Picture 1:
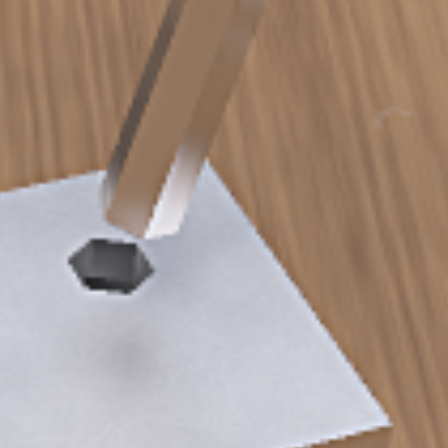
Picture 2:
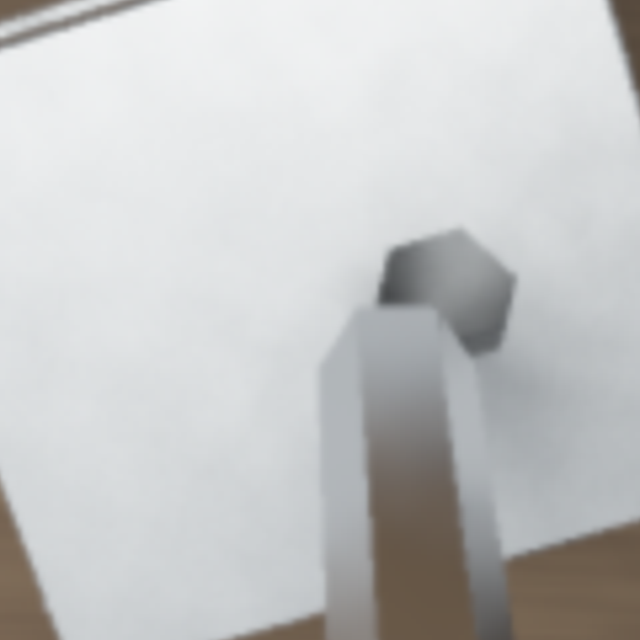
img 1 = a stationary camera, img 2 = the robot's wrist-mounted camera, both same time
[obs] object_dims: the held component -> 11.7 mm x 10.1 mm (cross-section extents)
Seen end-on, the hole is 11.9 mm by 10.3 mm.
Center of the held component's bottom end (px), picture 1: (136, 215)
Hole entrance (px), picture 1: (111, 265)
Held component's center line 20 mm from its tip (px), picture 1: (183, 92)
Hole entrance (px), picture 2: (444, 299)
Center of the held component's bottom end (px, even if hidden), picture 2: (395, 364)
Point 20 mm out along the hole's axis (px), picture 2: (440, 370)
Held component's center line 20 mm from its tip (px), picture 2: (408, 508)
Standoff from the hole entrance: 11.9 mm
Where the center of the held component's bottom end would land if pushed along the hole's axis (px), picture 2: (400, 322)
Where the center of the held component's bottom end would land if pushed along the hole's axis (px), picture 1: (128, 283)
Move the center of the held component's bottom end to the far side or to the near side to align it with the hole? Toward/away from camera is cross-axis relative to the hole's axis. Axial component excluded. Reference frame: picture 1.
Far side
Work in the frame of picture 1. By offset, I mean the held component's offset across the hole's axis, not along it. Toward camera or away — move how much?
3.0 mm away from the camera.
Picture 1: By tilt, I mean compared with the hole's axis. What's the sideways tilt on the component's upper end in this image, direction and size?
Right, 12°
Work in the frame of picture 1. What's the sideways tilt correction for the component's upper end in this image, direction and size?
Left, 12°
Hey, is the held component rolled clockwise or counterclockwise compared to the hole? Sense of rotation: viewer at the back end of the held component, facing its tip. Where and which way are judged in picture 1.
Clockwise
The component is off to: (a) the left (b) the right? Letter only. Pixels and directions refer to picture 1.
b
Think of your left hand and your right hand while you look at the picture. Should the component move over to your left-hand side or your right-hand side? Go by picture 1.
It should move over to the left-hand side.
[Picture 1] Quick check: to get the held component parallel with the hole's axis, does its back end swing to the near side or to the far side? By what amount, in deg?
7 deg to the near side
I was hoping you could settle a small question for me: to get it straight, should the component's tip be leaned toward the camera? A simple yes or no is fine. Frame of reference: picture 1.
No
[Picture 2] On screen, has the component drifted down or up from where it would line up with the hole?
Down
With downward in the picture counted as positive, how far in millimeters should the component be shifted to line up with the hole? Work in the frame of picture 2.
-1.9 mm
